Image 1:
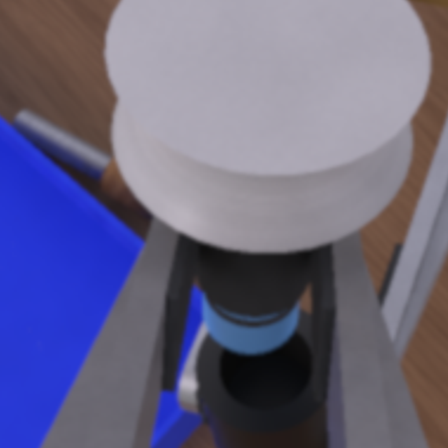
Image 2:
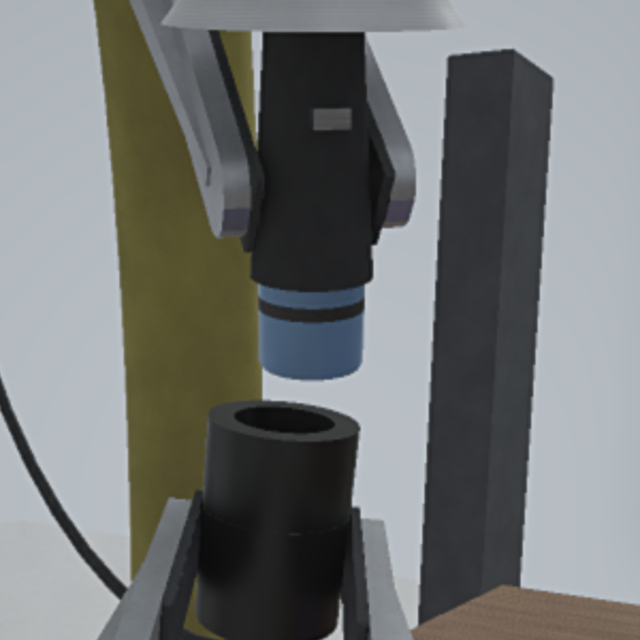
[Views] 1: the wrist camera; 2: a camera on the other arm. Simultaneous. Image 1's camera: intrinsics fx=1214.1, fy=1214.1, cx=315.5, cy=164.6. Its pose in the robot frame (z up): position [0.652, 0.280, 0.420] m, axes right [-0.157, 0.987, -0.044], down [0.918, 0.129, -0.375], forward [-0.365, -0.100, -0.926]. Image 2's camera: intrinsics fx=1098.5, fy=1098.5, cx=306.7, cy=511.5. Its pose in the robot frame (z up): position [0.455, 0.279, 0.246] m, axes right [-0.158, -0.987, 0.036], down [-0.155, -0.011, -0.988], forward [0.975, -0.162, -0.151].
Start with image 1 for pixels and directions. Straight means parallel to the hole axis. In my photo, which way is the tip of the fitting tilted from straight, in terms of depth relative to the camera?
Toward the camera
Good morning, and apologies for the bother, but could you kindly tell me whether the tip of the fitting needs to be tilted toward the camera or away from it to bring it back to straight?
Away
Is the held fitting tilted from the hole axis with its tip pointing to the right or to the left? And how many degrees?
Left, 8 deg
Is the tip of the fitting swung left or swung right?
It's swung left.
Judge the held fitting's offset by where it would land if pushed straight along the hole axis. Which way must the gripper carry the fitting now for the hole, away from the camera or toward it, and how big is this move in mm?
Toward the camera, 4.5 mm.
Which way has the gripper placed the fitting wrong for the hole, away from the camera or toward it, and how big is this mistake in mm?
Away from the camera, 4.5 mm.
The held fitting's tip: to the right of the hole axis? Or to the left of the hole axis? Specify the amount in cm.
Left, 0.09 cm
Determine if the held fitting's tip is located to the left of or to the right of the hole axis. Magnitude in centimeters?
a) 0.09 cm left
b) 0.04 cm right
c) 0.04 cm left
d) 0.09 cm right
a
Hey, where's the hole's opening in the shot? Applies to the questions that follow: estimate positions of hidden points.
(265, 364)
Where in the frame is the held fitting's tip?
(250, 313)
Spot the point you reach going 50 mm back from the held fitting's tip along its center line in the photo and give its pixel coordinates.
(266, 91)
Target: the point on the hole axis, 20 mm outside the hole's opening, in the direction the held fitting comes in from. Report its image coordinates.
(255, 306)
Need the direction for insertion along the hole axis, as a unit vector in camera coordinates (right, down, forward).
[0.04, 0.55, 0.84]
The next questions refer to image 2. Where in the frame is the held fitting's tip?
(311, 364)
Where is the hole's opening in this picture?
(284, 419)
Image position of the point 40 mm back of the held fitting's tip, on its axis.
(313, 52)
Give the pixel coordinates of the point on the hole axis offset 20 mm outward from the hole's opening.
(297, 280)
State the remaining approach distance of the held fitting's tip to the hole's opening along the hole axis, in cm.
0.92 cm
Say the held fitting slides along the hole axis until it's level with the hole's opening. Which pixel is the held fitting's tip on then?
(304, 427)
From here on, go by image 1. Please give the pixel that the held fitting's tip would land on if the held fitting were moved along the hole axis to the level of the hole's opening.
(255, 339)
